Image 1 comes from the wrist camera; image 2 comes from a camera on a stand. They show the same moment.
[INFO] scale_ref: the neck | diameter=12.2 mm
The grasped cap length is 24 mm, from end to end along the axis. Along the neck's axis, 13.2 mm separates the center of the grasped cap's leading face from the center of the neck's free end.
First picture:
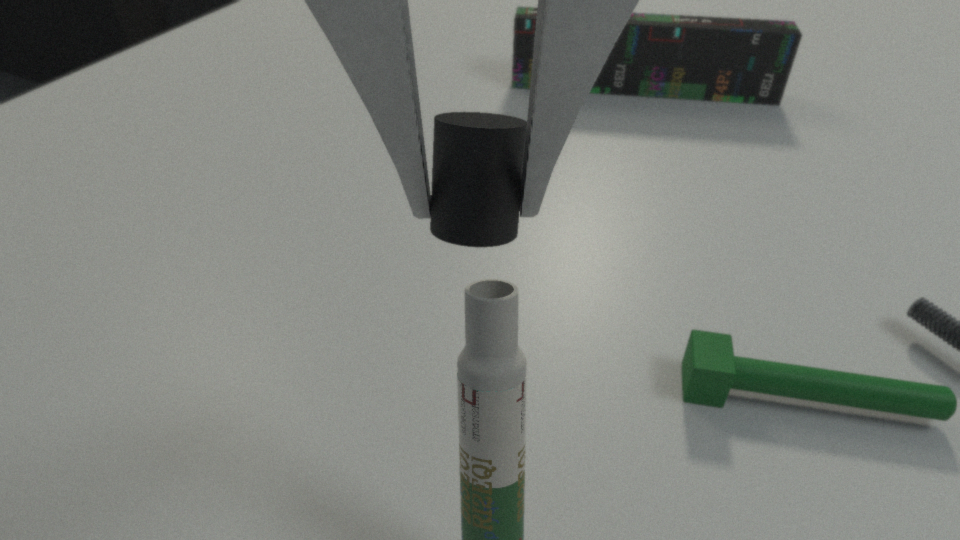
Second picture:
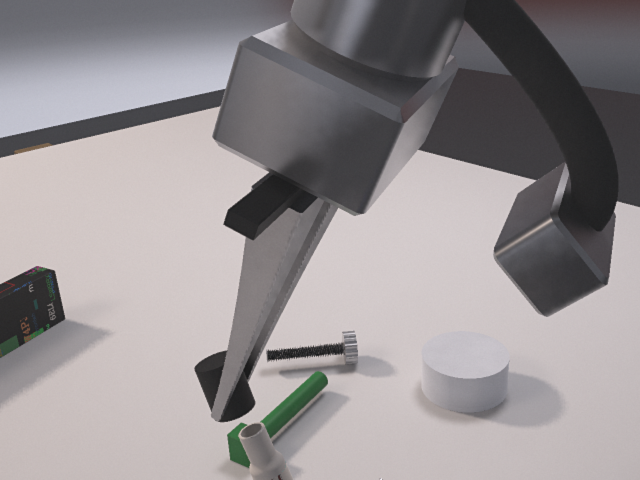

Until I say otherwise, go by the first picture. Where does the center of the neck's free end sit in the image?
(491, 289)
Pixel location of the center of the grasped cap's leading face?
(473, 232)
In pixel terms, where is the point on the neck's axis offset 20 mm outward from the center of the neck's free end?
(491, 202)
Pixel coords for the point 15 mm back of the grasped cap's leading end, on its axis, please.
(478, 164)
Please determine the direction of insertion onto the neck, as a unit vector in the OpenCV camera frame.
[0.01, 0.93, 0.38]
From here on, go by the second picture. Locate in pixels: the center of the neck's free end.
(251, 430)
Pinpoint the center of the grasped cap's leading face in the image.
(235, 410)
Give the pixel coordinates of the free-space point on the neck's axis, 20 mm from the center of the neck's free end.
(234, 392)
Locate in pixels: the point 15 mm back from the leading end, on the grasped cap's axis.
(223, 379)
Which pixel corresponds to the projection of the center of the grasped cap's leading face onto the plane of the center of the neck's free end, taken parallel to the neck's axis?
(246, 435)
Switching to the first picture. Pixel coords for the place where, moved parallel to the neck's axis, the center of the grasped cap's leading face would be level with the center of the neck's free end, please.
(474, 288)
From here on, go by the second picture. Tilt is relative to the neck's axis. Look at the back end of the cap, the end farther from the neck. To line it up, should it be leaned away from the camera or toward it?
Toward it
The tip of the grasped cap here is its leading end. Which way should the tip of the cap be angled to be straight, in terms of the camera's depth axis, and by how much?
Away from the camera, 3°
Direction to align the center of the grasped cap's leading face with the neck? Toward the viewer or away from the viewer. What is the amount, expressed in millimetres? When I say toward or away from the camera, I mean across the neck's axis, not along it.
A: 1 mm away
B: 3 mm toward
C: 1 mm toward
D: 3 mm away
D
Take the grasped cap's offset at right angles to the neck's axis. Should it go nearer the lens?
No
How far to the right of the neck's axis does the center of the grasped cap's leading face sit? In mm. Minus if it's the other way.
-3
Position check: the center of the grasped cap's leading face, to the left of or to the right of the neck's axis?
left
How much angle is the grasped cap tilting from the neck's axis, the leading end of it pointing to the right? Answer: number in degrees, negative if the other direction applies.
-3
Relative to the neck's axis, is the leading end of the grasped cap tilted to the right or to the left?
left
